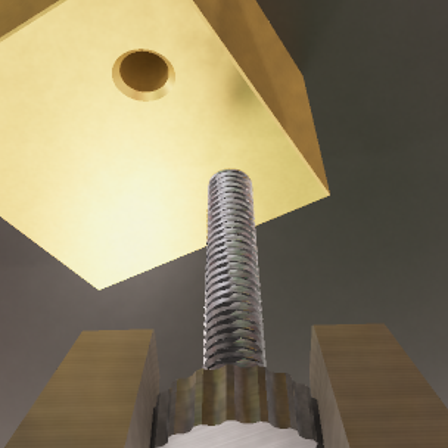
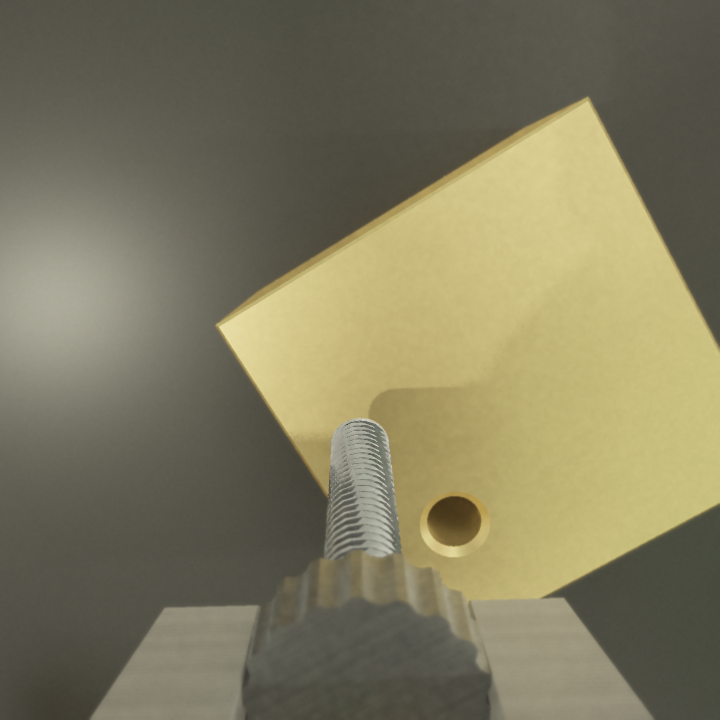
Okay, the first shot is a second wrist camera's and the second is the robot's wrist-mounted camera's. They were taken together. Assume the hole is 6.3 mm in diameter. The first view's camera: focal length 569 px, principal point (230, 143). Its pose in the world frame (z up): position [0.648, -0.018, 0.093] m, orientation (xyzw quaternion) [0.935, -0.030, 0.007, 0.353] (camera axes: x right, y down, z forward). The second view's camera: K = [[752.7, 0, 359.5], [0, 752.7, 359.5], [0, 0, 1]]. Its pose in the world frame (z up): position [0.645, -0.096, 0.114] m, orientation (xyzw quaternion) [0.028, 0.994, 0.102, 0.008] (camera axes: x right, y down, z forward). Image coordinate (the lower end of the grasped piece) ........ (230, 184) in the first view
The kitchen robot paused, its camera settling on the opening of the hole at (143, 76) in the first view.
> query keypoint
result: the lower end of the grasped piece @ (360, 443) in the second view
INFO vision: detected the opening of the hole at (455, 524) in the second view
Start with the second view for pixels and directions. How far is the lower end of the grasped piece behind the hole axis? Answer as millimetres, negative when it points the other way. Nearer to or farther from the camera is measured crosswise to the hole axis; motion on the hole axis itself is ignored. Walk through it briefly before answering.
The second view: tip at (360, 443), hole at (455, 524)
The first view: tip at (230, 184), hole at (143, 76)
Let g be the gap along the axis, d the offset away from the second view's camera, and s the offset to the right in the second view
s ≈ -8.8 mm
In the second view it looks -10.1 mm out along the axis: 0.42 g + 0.9 d + 0.11 s = -10.1
In the first view it looks 12.4 mm out along the axis: 0.57 g - 0.77 d + 0.29 s = 12.4
Solving: g = 7.7 mm, d = -13.7 mm
Final answer: -13.7
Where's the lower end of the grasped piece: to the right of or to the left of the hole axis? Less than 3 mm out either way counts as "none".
Left
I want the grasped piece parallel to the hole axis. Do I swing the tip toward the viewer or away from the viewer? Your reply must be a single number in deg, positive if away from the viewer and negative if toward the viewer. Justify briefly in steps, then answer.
If it were straight, the grasped piece would be seen about 18° from end-on
It's seen about 24° from end-on
Its back end leans 24 - 18 = 6° away from the viewer, so its tip points toward the viewer
Final answer: 6
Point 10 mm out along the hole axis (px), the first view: (136, 126)
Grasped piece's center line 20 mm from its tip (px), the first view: (233, 307)
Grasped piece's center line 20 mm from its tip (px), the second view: (362, 551)
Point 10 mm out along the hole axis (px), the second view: (466, 565)
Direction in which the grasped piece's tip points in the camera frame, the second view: [-0.01, -0.31, 0.95]
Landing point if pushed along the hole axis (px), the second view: (360, 421)
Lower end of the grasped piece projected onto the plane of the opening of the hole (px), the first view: (228, 146)
